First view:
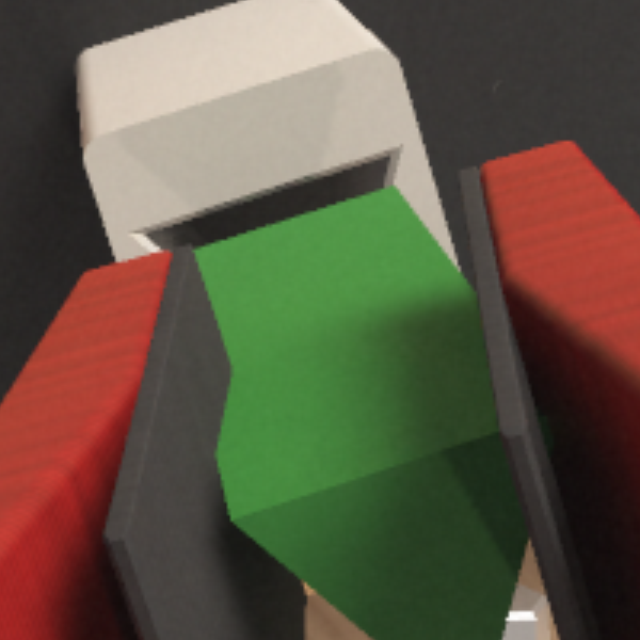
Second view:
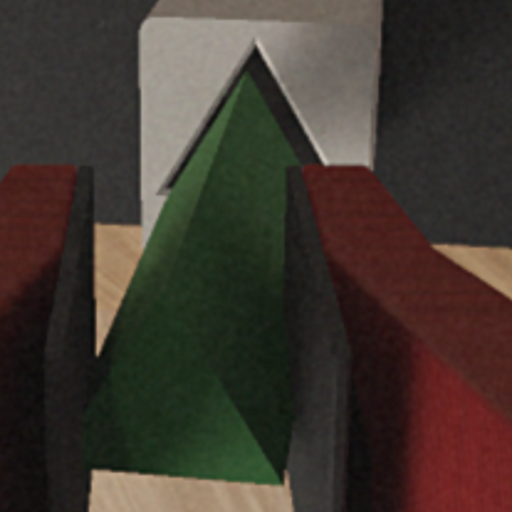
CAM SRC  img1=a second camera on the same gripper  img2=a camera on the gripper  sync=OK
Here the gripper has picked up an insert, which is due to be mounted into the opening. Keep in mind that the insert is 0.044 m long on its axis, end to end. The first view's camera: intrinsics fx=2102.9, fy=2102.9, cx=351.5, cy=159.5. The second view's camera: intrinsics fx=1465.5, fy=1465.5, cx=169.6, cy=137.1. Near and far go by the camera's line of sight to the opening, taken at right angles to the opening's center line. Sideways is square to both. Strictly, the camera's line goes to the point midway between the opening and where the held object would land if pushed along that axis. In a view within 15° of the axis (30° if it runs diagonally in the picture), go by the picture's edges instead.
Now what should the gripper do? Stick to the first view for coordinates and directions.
It's lined up and straight, so guide it straight in.
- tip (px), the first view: (302, 283)
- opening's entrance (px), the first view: (290, 265)
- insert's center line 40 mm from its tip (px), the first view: (410, 522)
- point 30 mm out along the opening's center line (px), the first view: (358, 416)
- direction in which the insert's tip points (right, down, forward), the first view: [-0.14, -0.20, 0.97]
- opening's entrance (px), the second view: (253, 147)
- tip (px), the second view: (245, 161)
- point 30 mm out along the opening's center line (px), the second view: (208, 289)
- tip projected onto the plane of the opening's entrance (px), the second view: (251, 145)
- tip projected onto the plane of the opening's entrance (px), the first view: (294, 266)
